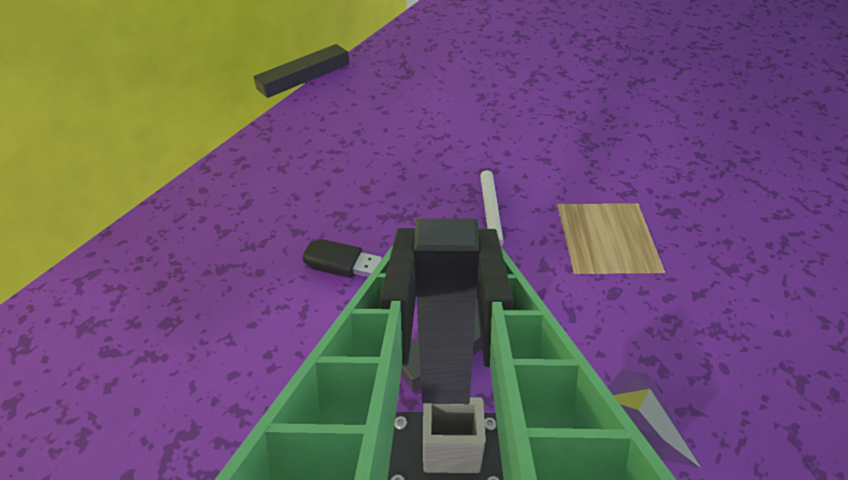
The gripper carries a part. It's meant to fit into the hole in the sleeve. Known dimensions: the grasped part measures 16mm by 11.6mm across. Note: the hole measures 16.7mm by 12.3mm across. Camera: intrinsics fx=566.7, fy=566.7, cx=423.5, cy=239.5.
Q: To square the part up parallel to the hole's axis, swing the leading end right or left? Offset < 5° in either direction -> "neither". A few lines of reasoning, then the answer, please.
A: Leading end at (445, 390)
50 mm back along its center line: (446, 297)
If it were straight, that would be at (449, 302)
The difference has a component of 3.5 px left
At about 3.55 px/mm, that's 3.5 / 3.55 = 1.0 mm
Its upper end leans asin(1.0 / 50) = 1° that way, so its leading end points right
=> neither

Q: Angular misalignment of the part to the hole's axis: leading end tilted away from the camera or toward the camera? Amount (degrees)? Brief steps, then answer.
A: Leading end at (445, 390)
50 mm back along its center line: (446, 297)
If it were straight, that would be at (449, 302)
The difference has a component of 4.3 px away from the camera
At about 2.83 px/mm, that's 4.3 / 2.83 = 1.5 mm
Its upper end leans asin(1.5 / 50) = 2° that way, so its leading end points toward the camera
=> Toward, 2°

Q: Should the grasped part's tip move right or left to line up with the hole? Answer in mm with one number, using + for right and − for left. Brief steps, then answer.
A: Leading end at (445, 390), hole at (453, 419)
Gap along the axis ≈ 21.2 mm
Pushed straight in, it lands at (444, 418)
Its miss has a component of 9.1 px left
Scale that way ≈ 2.69 px/mm
Offset = 9.1 / 2.69 = 3.4 mm
=> 3.4
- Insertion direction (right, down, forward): [0.01, 0.69, 0.73]
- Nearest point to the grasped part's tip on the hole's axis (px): (455, 391)
